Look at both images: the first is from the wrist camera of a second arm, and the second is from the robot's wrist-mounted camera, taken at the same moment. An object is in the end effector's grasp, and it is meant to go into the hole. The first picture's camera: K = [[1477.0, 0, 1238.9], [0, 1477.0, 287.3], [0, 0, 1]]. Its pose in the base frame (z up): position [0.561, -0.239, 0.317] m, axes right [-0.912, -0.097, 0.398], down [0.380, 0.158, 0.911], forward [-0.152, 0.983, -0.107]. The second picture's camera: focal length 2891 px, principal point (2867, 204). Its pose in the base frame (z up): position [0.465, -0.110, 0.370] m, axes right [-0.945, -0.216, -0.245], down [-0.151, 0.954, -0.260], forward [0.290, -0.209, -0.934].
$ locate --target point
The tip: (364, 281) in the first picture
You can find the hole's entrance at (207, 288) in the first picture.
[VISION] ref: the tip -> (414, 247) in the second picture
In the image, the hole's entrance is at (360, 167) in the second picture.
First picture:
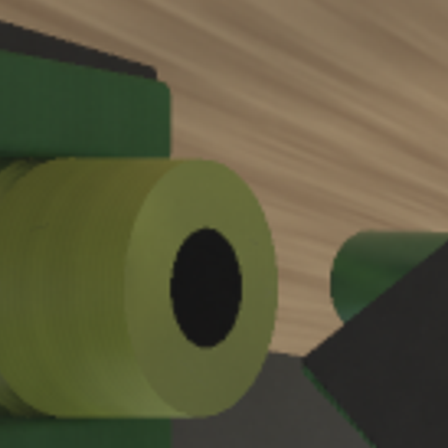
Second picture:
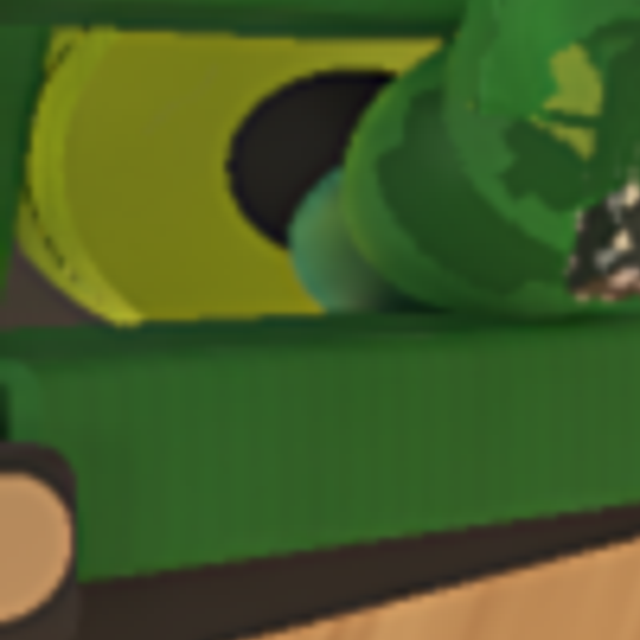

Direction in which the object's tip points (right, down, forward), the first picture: [-1.00, -0.03, 0.09]
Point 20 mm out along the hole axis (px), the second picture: (466, 181)
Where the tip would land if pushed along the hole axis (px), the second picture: (361, 236)
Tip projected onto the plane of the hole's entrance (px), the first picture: (231, 281)

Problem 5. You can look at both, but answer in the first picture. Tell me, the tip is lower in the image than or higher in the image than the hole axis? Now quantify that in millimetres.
0.6 mm higher

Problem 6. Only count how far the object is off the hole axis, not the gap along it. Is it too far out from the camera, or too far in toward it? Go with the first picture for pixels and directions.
Too far out from the camera, 3.2 mm.

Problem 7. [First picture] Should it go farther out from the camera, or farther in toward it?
Farther in toward the camera, 3.2 mm.

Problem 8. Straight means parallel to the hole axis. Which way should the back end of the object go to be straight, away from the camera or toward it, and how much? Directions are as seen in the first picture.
Away from the camera, 10.5 degrees.
